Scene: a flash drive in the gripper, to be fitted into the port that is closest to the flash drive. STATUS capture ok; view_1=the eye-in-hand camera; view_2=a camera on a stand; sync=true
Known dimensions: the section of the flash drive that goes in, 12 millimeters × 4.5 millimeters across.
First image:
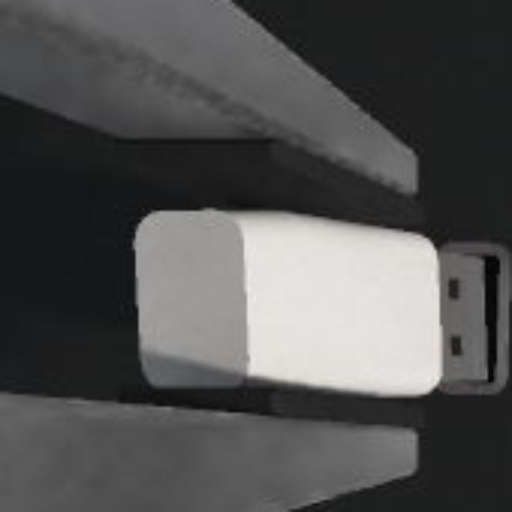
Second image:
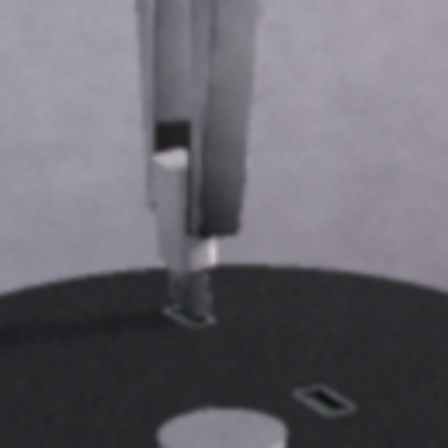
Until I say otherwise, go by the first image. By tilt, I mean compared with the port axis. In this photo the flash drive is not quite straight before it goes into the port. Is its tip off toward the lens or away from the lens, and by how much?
Toward the lens, 4.3°
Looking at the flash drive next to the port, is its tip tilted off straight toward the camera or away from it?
Its tip is tilted off toward the camera.
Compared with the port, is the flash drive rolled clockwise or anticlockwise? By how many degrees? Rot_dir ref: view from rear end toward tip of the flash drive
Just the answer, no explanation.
Anticlockwise, 1.6°
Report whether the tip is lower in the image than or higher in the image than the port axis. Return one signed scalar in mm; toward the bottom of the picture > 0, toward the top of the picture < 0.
0.3
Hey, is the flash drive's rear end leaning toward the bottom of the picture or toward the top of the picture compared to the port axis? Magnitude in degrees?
Down, 6.5°
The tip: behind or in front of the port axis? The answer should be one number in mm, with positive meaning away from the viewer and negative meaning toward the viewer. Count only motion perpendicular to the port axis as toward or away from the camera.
-0.2
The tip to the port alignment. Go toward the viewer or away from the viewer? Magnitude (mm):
Away, 0.2 mm
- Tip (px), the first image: (465, 319)
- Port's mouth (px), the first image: (471, 318)
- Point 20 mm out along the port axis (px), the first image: (370, 288)
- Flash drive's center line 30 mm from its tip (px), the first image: (257, 305)
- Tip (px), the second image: (190, 308)
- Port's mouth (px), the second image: (189, 315)
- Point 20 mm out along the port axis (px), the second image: (187, 233)
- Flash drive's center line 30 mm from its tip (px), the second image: (181, 188)
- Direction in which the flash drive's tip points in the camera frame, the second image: [0.06, 0.95, 0.31]
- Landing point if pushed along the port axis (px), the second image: (191, 316)
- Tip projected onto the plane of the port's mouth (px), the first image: (473, 322)
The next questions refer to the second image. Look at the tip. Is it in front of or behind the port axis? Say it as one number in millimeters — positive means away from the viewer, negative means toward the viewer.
-0.2
